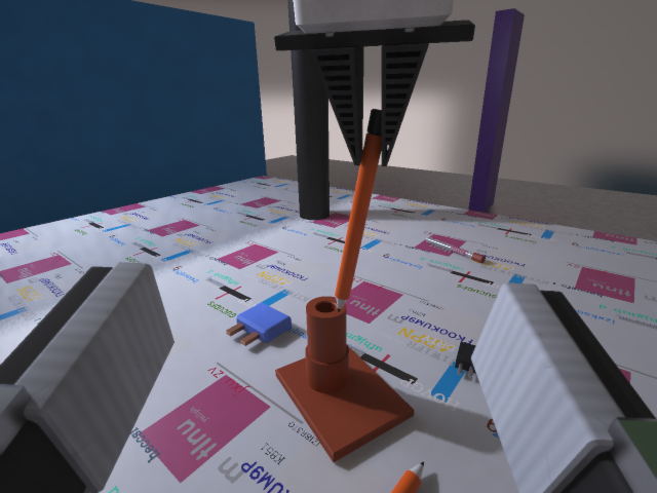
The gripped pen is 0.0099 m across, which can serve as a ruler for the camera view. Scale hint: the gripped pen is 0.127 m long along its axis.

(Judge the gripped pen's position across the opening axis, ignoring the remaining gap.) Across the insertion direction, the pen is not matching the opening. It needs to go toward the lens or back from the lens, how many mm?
Back from the lens, 9.3 mm.
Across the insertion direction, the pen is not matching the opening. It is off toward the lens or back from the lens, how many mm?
Toward the lens, 9.3 mm.
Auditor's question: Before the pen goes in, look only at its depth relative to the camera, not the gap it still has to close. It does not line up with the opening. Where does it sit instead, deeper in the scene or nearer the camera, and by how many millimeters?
Nearer the camera, 9.3 mm
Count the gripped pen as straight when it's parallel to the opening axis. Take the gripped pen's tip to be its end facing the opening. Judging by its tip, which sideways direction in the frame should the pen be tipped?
Right
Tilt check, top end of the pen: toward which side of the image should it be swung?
Left
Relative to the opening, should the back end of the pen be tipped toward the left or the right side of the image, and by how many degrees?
Toward the left side, 10.3 degrees
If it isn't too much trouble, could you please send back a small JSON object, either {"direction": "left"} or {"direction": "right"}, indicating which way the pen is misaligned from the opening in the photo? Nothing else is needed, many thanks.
{"direction": "right"}
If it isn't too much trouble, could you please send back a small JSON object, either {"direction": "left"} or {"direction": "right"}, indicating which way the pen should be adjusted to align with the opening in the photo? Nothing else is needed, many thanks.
{"direction": "left"}
